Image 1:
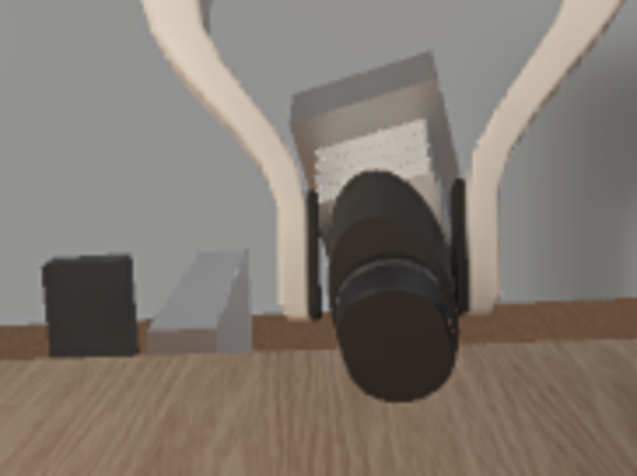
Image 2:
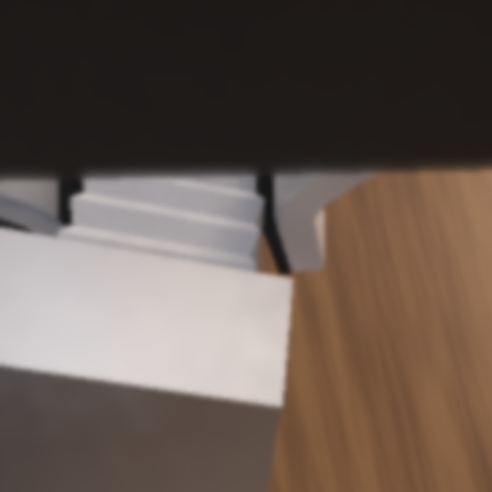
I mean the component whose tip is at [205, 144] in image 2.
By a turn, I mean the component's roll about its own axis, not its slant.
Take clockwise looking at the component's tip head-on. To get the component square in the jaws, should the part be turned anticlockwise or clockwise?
Clockwise

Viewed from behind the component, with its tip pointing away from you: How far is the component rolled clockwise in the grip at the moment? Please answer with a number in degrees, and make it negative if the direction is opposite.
+13

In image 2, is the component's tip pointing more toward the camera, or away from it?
Away
